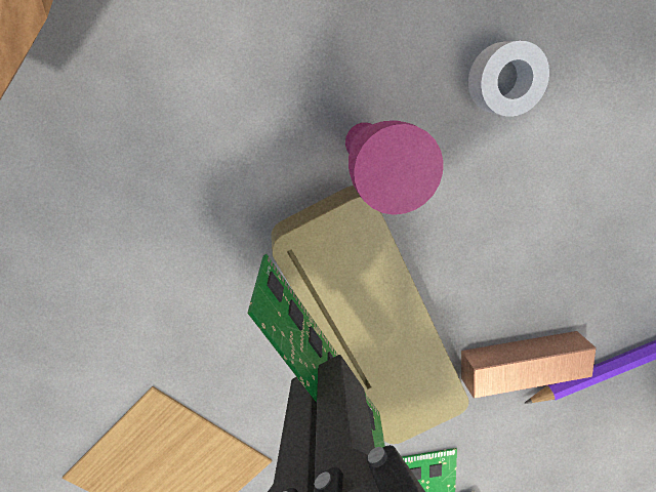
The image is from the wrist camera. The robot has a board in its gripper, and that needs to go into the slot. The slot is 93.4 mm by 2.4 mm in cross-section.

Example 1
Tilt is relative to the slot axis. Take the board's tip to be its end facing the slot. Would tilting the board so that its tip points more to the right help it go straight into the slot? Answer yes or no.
no
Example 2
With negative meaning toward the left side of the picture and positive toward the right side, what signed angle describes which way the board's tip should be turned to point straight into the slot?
-7°
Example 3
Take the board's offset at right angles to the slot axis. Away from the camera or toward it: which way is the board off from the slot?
toward
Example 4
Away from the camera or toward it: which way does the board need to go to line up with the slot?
away
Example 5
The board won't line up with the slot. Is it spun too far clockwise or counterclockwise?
It's spun 5° too far counterclockwise.
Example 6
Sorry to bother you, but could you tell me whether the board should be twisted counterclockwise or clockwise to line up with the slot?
Clockwise
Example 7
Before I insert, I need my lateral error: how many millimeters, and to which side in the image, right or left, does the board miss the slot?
4.6 mm, left
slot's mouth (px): (332, 324)
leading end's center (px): (325, 340)
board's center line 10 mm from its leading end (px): (326, 354)
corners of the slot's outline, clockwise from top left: (288, 254), (292, 252), (370, 385), (366, 387)
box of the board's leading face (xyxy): [266, 258, 377, 410]
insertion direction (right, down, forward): [-0.13, -0.37, 0.92]
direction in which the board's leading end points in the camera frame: [-0.02, -0.38, 0.92]
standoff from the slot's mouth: 35.7 mm
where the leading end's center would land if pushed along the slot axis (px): (316, 299)
